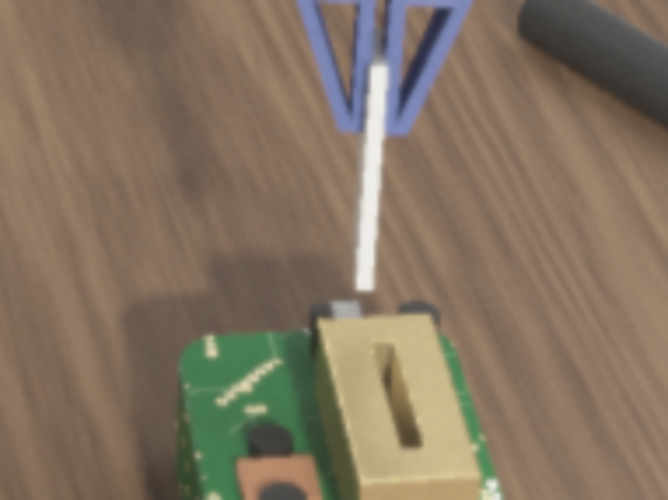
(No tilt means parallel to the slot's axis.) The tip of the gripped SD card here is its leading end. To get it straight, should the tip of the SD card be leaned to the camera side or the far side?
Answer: Lean it 17.3° to the far side.
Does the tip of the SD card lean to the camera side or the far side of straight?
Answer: It leans to the camera side, by 17.3°.
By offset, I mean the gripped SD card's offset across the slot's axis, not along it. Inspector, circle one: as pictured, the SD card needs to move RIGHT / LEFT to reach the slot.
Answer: Right
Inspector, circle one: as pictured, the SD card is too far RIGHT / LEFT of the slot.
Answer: Left
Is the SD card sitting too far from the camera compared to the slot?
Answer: Yes
